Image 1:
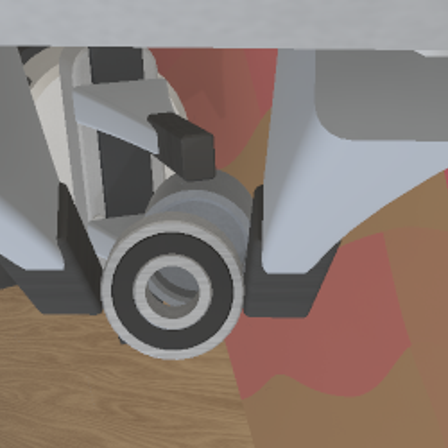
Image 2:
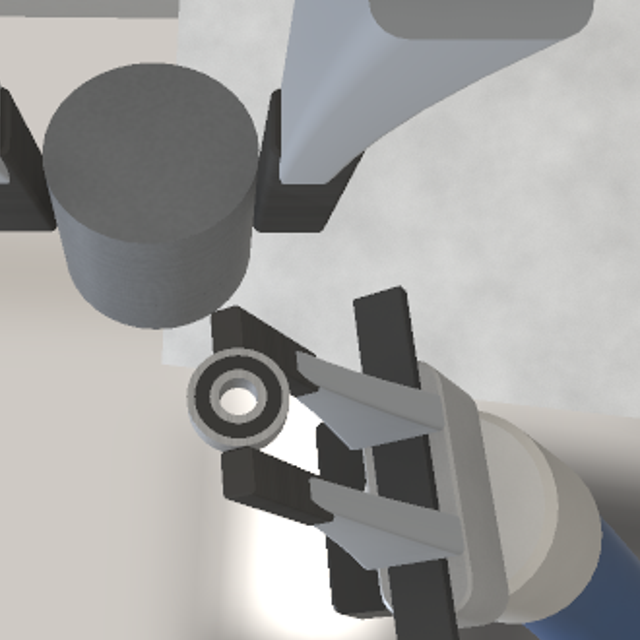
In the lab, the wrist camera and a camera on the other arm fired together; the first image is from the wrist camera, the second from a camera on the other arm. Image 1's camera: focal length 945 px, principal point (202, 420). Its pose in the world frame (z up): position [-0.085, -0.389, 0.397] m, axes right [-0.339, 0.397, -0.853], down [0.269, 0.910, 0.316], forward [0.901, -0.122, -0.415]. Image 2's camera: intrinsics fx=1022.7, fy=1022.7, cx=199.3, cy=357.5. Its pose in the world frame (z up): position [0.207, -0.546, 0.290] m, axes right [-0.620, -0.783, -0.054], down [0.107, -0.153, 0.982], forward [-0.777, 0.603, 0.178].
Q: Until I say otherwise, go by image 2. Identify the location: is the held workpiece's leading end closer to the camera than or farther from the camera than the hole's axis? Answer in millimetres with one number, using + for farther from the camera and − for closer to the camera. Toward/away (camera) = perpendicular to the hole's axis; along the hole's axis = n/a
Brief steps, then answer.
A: Image 2: leading end at (238, 396), hole at (158, 245)
Image 1: leading end at (174, 280), hole at (195, 252)
Let g be the gap along the axis, d the offset away from image 2's camera, and s the offset to the right in image 2
s ≈ 14.0 mm
In image 2 it looks 31.6 mm out along the axis: 0.5 g - 0.86 d + 0.08 s = 31.6
In image 1 it looks -2.3 mm across the axis (right is positive): 0.96 d - 0.27 s = -2.3
Solving: g = 63.6 mm, d = 1.5 mm
Answer: 1.5

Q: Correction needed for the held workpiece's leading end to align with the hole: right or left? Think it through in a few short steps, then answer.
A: Leading end at (238, 396), hole at (158, 245)
Gap along the axis ≈ 63.5 mm
Pushed straight in, it lands at (252, 237)
Its miss has a component of 94.8 px right
Scale that way ≈ 6.8 px/mm
Offset = 94.8 / 6.8 = 13.9 mm
Answer: left

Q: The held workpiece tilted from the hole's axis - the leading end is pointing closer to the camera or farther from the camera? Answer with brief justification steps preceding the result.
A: Leading end at (238, 396)
10 mm back along its center line: (238, 411)
If it were straight, that would be at (236, 413)
The difference has a component of 2.2 px farther from the camera
At about 4.39 px/mm, that's 2.2 / 4.39 = 0.5 mm
Its back end leans asin(0.5 / 10) = 3° that way, so its leading end points closer to the camera
Answer: closer
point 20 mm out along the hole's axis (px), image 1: (189, 280)
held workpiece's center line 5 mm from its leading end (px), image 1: (172, 290)
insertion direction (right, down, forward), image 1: [0.06, -0.44, 0.89]
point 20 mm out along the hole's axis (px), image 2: (162, 306)
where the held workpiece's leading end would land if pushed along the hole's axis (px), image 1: (198, 187)

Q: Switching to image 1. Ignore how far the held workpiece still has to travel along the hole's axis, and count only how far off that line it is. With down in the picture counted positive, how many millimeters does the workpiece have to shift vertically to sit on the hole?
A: 14.0 mm

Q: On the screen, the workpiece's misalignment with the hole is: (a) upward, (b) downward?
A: (a) upward
